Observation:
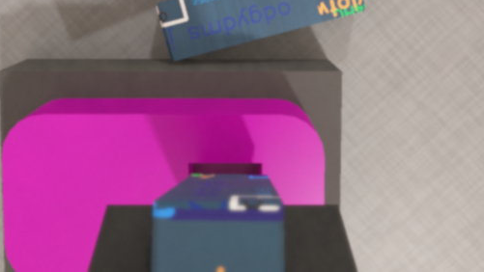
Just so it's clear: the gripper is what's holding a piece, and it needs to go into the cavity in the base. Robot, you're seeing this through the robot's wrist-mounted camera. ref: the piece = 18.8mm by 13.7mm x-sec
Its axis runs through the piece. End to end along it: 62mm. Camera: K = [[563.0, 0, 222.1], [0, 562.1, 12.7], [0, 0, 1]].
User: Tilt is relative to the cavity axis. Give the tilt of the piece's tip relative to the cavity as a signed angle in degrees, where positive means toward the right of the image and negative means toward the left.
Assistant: +2°

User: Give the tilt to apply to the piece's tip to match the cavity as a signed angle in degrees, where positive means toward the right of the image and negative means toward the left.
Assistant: -2°

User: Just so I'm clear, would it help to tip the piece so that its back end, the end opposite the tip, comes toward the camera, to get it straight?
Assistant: No

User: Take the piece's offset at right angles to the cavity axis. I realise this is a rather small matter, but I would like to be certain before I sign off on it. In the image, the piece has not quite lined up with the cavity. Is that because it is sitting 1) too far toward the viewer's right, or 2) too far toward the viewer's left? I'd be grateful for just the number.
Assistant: 1

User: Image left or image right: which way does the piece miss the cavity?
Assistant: Image right

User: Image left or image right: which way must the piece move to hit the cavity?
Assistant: Image left
